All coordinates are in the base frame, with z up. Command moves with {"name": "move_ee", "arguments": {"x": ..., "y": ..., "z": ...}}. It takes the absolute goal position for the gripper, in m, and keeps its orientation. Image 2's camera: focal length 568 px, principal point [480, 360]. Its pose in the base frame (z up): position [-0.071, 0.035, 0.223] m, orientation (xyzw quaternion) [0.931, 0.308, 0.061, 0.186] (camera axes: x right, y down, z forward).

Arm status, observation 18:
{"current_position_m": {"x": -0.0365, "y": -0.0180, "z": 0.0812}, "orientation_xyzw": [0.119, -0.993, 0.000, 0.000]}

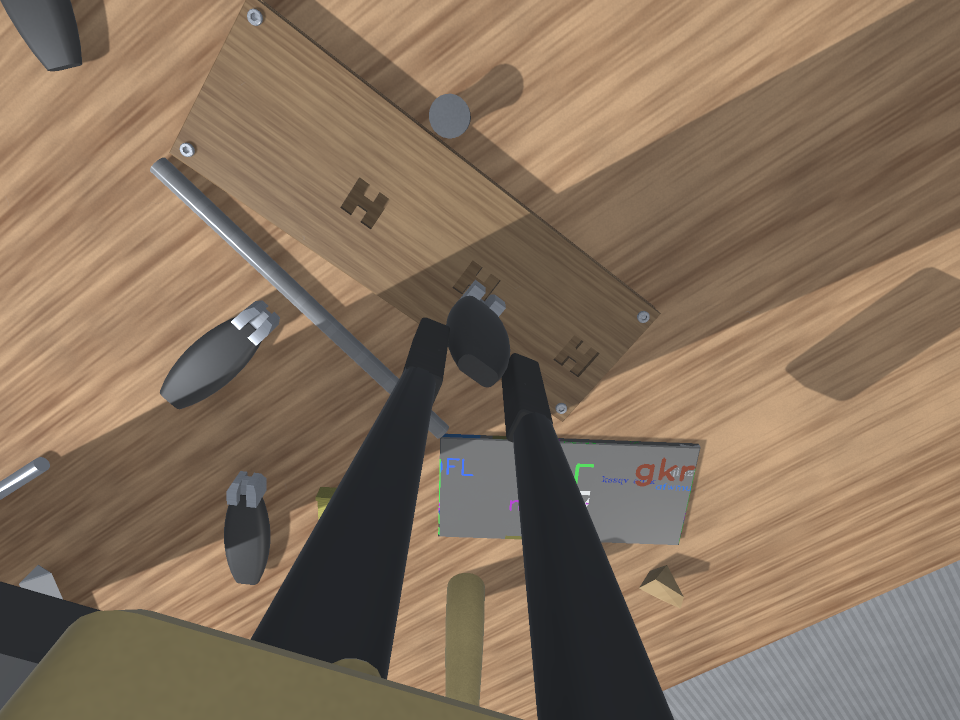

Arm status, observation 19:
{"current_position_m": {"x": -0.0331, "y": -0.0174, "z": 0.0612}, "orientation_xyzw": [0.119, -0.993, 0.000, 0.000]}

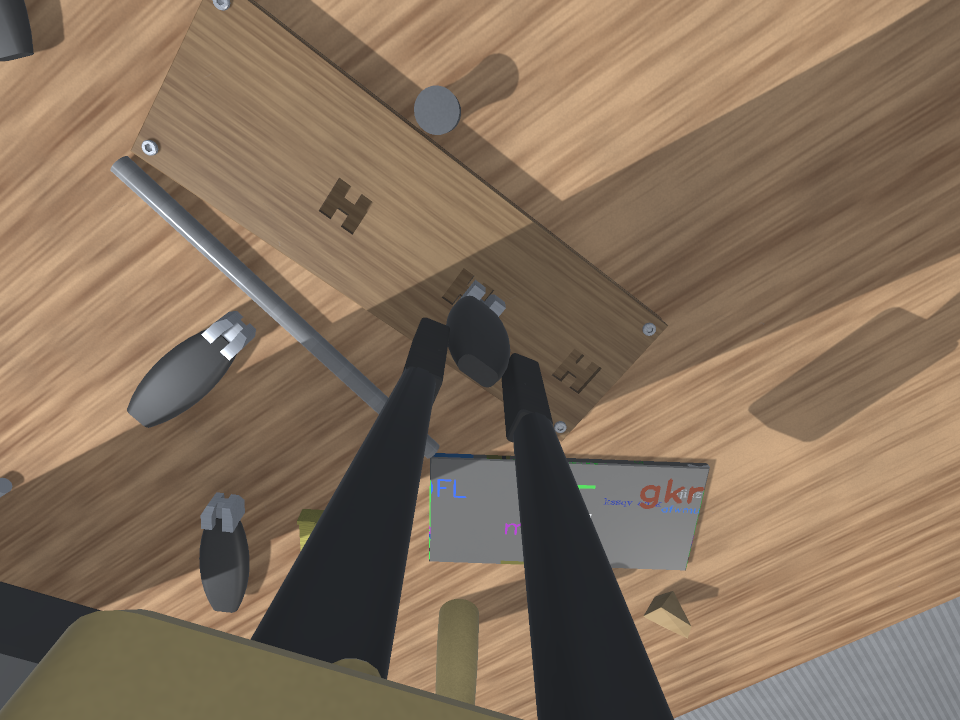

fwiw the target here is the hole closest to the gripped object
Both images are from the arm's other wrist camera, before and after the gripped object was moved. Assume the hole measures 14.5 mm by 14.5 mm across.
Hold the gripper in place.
{"name": "move_ee", "arguments": {"x": -0.0331, "y": -0.0174, "z": 0.0612}}
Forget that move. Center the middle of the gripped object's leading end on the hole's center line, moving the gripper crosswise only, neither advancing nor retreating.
{"name": "move_ee", "arguments": {"x": -0.0381, "y": -0.0175, "z": 0.0612}}
